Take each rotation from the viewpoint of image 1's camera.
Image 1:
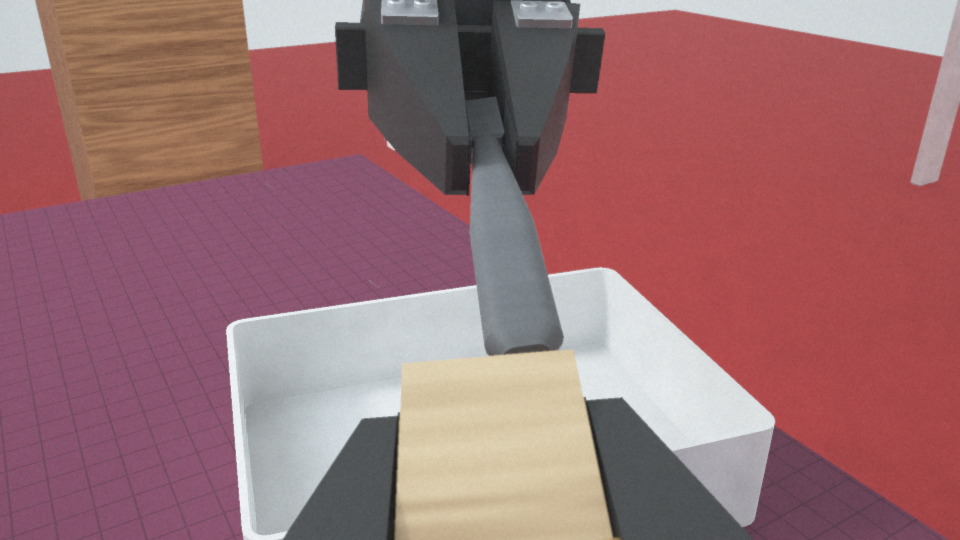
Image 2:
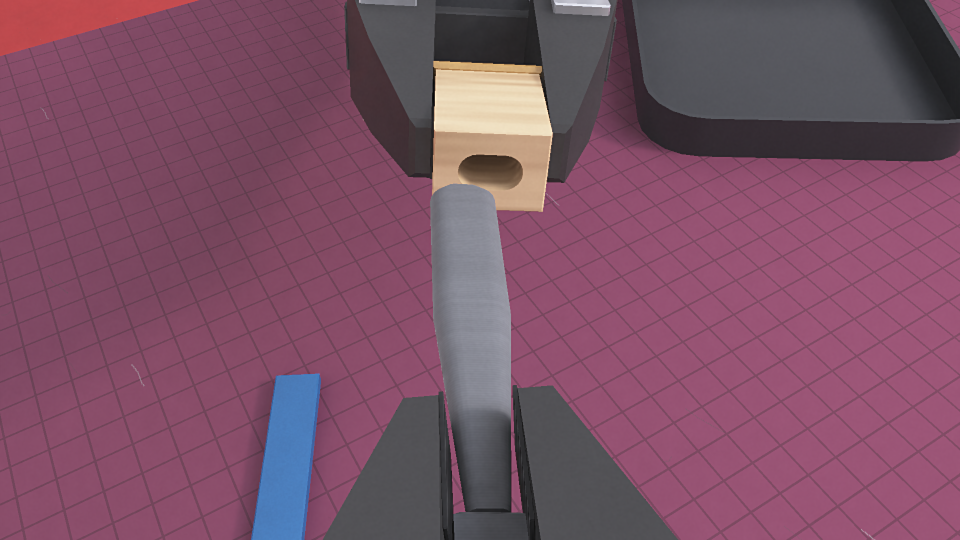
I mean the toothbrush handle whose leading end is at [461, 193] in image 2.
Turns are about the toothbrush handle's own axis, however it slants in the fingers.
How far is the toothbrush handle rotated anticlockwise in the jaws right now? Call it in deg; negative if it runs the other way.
9
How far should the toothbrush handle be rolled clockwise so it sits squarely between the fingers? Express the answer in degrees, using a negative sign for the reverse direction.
9
